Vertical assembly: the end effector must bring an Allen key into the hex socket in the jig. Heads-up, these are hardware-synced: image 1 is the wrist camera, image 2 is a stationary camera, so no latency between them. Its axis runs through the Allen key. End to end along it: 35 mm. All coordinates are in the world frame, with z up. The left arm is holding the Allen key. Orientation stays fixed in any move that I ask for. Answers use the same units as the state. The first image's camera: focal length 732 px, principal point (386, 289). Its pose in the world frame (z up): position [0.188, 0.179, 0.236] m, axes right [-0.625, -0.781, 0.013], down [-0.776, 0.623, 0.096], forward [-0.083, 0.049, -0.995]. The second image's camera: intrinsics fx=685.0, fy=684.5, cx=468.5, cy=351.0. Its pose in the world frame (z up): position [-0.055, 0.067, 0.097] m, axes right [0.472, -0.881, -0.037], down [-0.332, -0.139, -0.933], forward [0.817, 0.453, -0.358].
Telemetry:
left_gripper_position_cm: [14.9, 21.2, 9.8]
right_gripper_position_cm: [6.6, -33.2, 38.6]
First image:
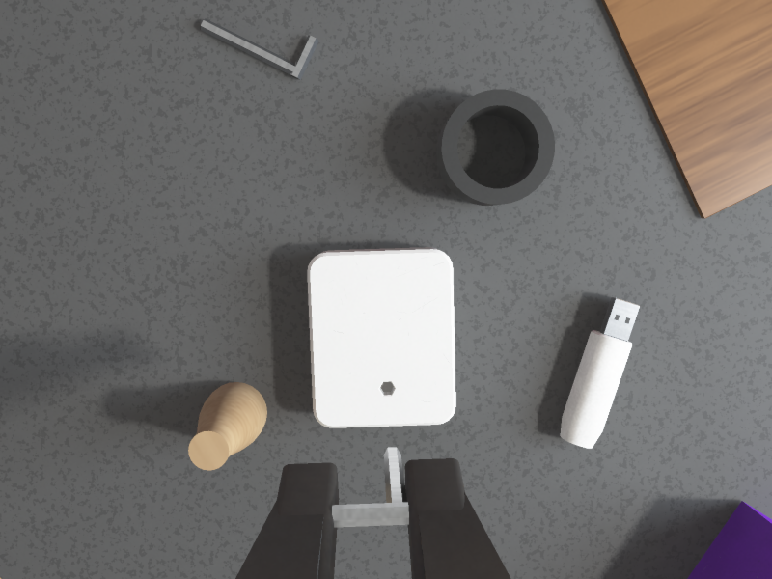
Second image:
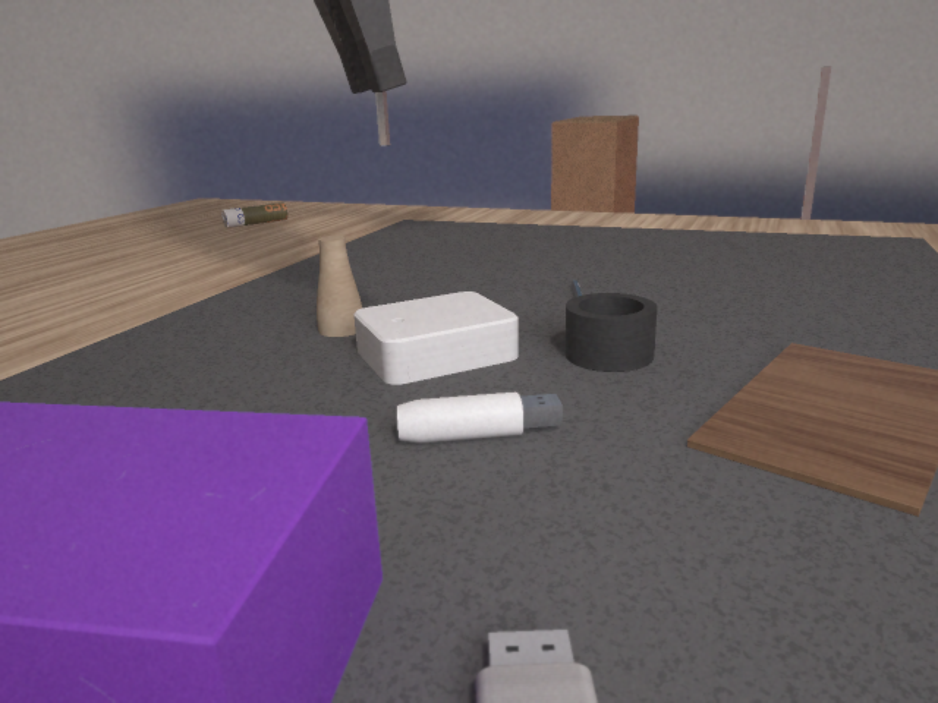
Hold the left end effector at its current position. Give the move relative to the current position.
[0.0, 0.0, 0.0]
